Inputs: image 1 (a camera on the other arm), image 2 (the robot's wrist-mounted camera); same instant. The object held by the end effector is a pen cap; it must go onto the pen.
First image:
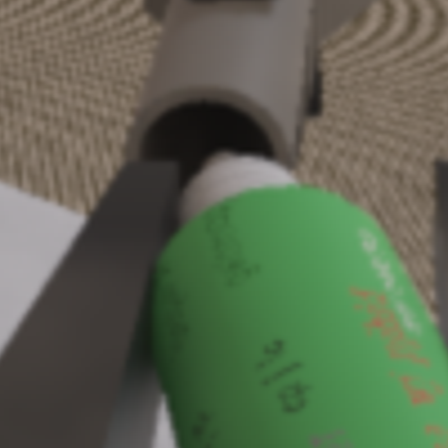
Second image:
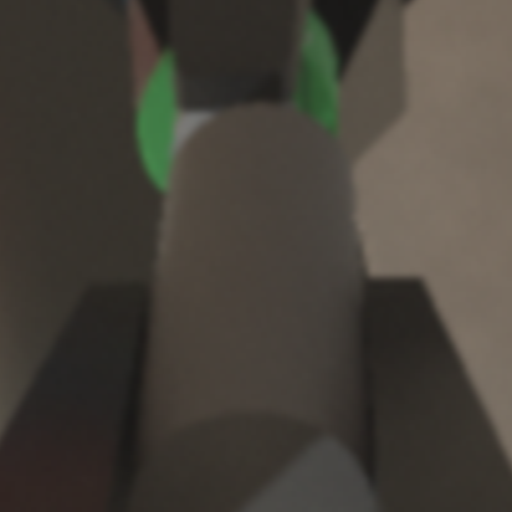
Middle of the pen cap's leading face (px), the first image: [206, 165]
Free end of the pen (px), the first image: [223, 172]
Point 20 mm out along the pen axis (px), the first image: [193, 96]
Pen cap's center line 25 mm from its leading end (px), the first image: [226, 74]
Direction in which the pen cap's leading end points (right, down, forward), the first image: [-0.02, 0.30, -0.95]
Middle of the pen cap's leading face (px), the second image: [261, 188]
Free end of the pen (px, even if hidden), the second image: [228, 173]
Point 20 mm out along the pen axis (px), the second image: [218, 215]
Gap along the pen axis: 9.8 mm
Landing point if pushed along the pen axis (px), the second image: [263, 169]
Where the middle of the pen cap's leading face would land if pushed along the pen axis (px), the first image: [221, 205]

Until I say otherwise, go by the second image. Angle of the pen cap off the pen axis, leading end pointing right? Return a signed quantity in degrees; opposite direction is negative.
-1

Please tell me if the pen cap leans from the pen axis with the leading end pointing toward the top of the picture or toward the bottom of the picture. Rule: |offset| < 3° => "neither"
Up

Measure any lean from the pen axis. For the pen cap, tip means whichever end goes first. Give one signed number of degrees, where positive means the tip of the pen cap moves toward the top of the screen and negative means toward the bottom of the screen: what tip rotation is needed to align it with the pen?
-14

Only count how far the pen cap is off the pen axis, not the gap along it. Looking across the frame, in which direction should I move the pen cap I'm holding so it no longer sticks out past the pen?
To the left.

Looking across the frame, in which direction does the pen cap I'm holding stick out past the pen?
To the right.

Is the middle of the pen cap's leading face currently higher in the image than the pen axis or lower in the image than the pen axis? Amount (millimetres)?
0.4 mm higher
